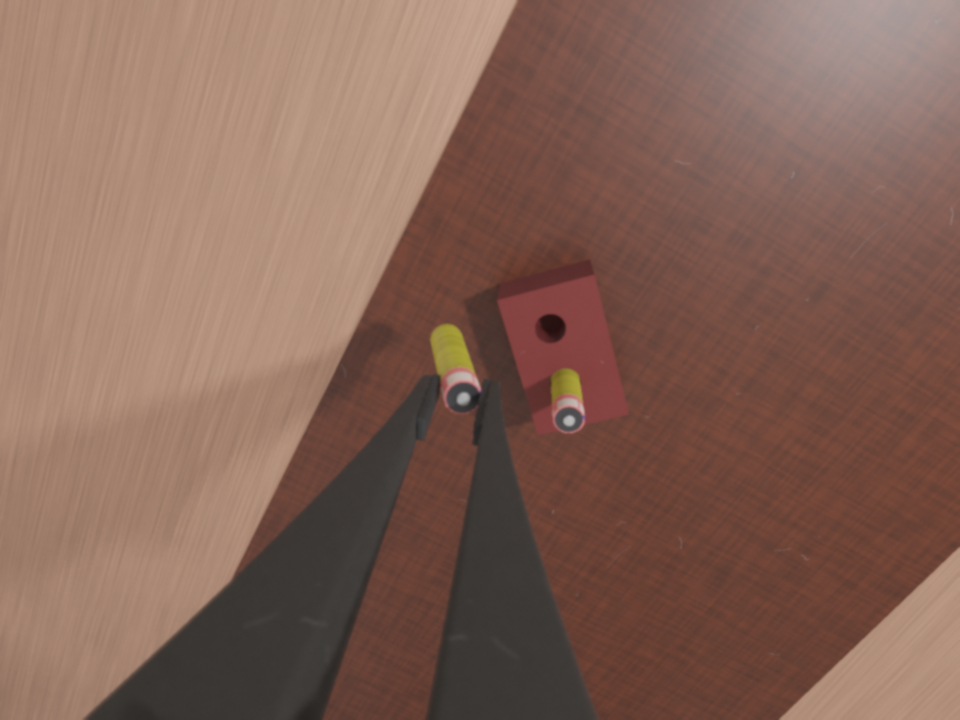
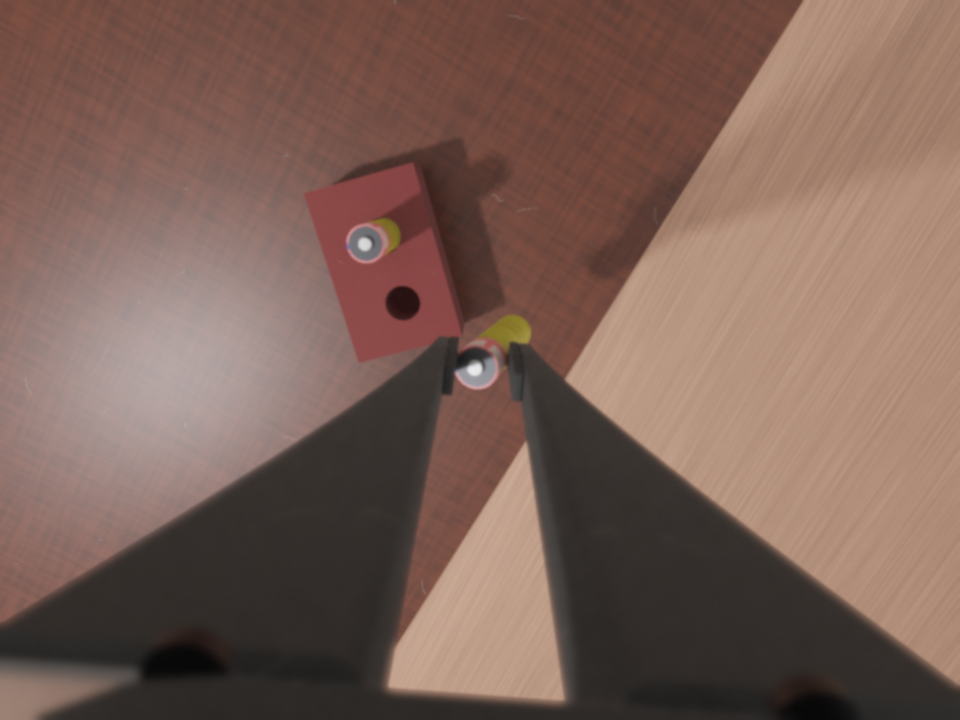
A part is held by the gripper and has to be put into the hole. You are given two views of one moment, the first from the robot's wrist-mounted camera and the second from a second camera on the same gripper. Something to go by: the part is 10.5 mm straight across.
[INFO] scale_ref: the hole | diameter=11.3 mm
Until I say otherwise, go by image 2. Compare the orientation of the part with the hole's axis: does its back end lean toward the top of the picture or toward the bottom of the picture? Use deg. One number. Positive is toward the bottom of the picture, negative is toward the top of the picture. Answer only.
-1

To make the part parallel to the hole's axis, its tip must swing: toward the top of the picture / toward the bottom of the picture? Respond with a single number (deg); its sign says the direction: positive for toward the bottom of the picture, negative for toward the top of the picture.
-1

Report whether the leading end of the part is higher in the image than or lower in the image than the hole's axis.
Lower

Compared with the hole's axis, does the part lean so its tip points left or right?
Right

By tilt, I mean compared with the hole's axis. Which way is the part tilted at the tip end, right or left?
Right

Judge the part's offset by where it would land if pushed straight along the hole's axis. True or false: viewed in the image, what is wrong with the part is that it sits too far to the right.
True

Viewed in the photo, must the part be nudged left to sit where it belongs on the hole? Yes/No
Yes
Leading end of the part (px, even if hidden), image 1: x=446, y=338
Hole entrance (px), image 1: x=550, y=328
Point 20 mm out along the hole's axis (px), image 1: x=551, y=349
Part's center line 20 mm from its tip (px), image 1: x=453, y=362
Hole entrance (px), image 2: x=402, y=303
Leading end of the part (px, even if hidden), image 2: x=513, y=332
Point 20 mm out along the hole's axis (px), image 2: x=394, y=314
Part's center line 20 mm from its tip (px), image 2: x=498, y=346
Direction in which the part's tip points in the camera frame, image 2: [0.24, -0.22, 0.95]
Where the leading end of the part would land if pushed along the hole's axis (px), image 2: x=510, y=317
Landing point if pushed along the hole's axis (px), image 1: x=454, y=316

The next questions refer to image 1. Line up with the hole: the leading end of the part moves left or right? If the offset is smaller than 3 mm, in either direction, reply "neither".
Right

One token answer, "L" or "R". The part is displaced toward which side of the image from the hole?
L

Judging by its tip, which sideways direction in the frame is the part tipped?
Left

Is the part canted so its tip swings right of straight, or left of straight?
Left
